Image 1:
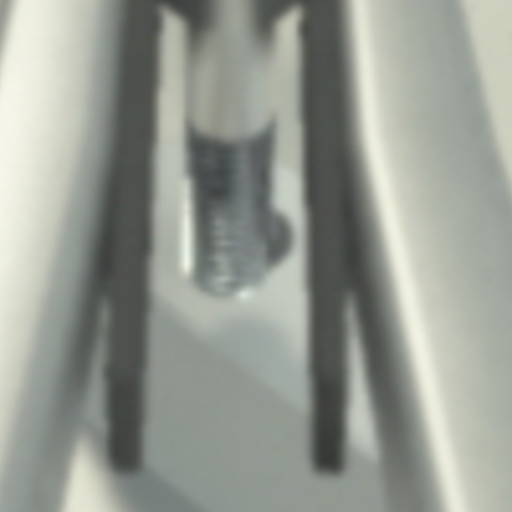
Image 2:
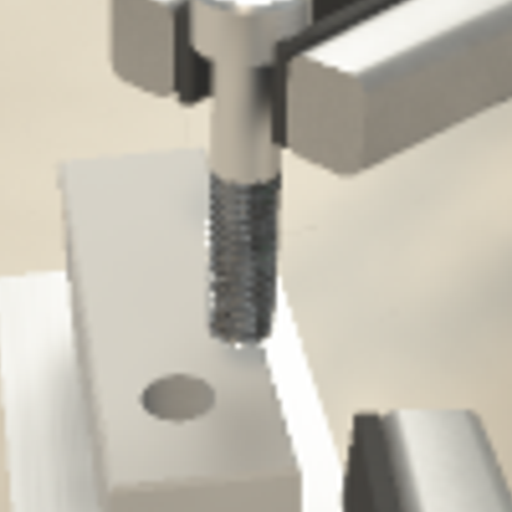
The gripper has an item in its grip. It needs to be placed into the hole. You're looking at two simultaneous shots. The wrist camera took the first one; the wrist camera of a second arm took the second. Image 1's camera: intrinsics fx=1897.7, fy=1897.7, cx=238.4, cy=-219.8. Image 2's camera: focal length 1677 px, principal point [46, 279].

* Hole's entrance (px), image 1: [250, 236]
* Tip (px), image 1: [228, 265]
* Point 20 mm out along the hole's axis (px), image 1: [255, 90]
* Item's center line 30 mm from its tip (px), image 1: [230, 36]
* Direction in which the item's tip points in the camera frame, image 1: [-0.01, 0.78, 0.63]
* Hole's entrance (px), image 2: [178, 397]
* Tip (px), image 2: [240, 328]
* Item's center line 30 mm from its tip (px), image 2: [248, 98]
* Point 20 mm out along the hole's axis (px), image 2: [172, 255]
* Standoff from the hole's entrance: 6 mm
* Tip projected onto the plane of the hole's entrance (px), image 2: [241, 370]
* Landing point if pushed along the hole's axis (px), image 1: [227, 309]

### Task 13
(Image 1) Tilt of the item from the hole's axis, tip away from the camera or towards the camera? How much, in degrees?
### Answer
Away, 2°

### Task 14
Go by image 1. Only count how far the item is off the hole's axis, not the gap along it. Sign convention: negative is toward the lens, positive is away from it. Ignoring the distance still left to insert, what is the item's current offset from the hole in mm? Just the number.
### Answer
-9

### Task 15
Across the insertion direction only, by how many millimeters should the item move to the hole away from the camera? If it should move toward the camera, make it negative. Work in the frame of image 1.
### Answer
+9 mm
